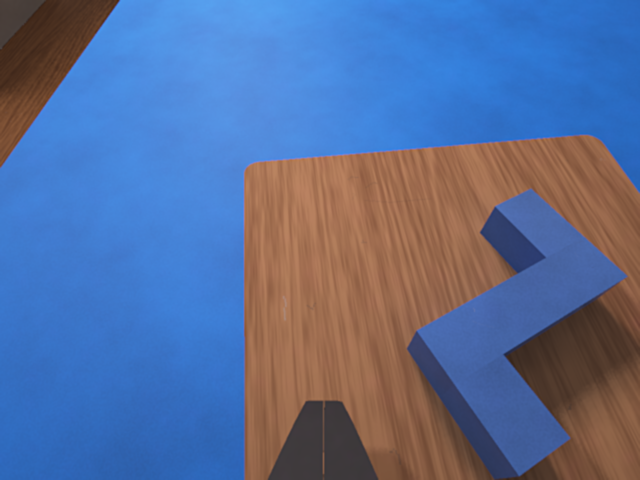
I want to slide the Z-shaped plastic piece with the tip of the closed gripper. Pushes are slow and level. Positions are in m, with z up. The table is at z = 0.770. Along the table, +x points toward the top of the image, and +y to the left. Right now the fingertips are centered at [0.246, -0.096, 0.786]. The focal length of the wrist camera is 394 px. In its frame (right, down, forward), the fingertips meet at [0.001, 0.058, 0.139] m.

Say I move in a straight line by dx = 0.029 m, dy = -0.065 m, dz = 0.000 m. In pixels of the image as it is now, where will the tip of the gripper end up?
[489, 325]

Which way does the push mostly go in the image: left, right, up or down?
right

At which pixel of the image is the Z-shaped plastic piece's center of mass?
[515, 313]

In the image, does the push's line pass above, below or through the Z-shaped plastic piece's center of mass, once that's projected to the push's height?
Through it

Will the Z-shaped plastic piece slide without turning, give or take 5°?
Yes.

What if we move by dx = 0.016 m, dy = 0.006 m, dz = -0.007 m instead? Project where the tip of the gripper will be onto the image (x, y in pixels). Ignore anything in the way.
[307, 366]

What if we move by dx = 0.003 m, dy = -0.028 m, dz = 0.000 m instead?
[401, 396]

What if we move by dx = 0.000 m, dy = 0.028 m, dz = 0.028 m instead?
[229, 386]
